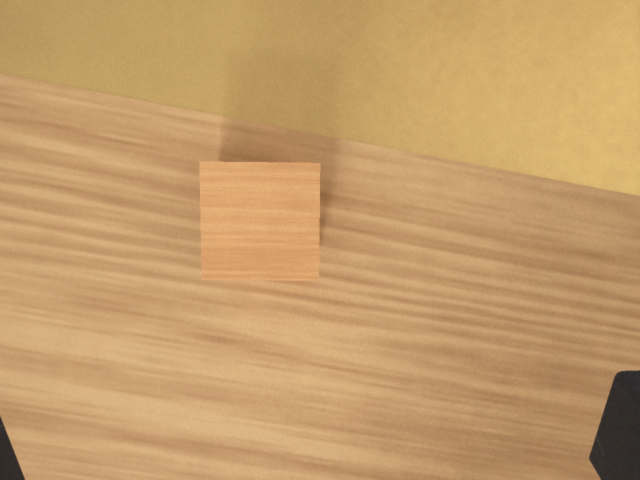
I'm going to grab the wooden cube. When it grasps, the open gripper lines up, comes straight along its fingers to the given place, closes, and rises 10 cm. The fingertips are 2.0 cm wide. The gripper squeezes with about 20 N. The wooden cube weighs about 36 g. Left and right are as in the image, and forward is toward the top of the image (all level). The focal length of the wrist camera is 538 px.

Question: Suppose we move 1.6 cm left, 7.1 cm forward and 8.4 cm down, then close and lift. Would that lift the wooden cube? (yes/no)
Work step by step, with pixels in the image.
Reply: Open fingertips: [84, 98] and [424, 91]
Their height above the table: 3.7 cm
Way in: clear.
Between the pads: nothing. They close 0.9 cm to the side of it.
Answer: no

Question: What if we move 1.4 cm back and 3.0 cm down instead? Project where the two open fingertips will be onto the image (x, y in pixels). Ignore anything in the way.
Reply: [83, 430] and [528, 413]

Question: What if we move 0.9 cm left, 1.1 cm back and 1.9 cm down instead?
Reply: [19, 445] and [511, 427]
